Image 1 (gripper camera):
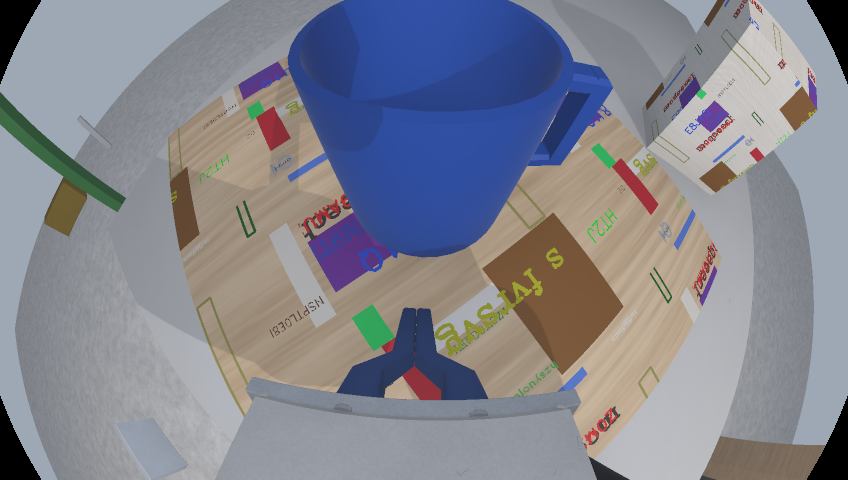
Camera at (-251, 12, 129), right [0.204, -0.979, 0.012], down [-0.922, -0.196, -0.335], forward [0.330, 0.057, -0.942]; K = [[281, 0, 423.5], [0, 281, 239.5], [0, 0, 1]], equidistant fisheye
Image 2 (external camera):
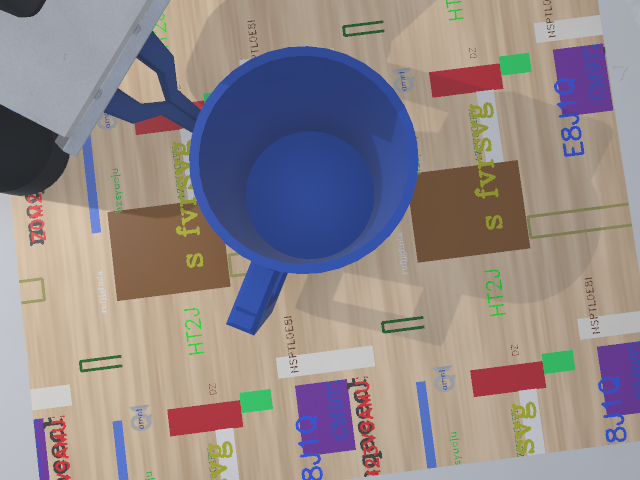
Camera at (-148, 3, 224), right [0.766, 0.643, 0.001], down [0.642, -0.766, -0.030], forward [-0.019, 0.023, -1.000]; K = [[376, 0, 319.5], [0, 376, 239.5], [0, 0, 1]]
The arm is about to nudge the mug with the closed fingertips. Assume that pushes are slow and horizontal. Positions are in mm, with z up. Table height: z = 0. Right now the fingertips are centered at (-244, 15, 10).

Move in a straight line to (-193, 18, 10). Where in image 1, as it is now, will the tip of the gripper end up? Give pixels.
(433, 208)

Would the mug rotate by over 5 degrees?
No

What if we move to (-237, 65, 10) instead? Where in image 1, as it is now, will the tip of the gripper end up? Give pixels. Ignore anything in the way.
(311, 275)
